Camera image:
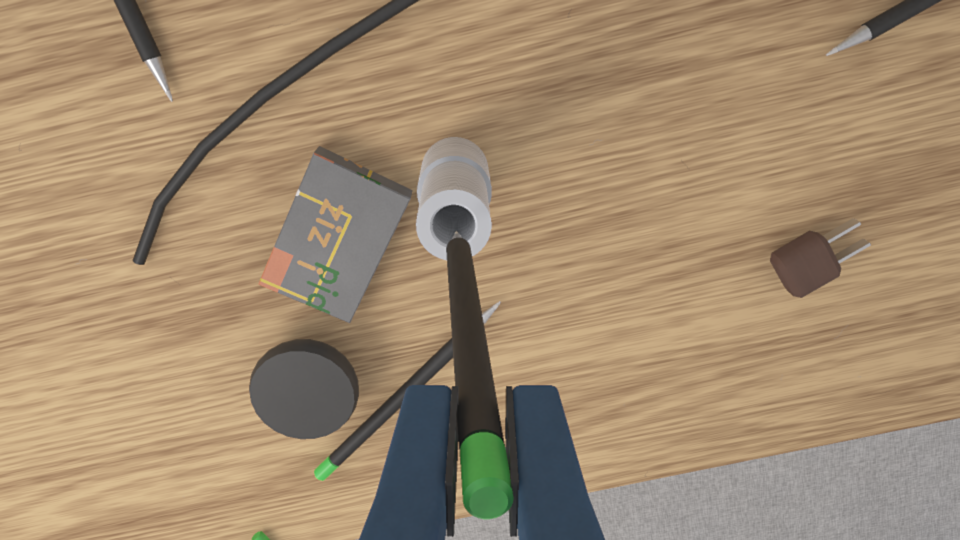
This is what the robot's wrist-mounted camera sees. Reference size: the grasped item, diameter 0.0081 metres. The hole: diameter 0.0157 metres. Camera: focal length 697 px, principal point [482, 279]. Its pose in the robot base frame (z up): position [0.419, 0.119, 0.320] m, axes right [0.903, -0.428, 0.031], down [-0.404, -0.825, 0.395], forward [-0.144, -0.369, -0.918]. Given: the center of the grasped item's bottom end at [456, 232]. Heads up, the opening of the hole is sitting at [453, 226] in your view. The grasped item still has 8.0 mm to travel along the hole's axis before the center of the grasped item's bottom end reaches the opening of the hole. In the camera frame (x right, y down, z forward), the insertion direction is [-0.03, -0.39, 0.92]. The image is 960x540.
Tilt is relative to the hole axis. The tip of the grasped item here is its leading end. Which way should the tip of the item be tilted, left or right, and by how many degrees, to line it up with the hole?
Right, 2 degrees
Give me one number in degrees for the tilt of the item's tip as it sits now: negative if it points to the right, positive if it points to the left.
+2°
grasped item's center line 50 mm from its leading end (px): [462, 283]
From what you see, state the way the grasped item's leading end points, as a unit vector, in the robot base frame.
[-0.05, -0.02, -1.00]
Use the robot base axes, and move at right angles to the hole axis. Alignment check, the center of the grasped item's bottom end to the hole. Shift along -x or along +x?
-x
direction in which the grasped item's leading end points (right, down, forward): [-0.07, -0.35, 0.93]
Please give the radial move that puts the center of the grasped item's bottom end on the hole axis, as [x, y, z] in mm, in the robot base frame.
[-1.0, 0.2, 0.0]
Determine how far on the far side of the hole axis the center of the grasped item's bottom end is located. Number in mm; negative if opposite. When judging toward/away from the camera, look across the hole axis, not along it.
0
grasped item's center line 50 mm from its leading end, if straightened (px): [455, 291]
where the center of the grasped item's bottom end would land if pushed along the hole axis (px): [456, 225]
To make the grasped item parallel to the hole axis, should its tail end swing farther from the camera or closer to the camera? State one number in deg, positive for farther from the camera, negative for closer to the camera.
3
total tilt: 3°
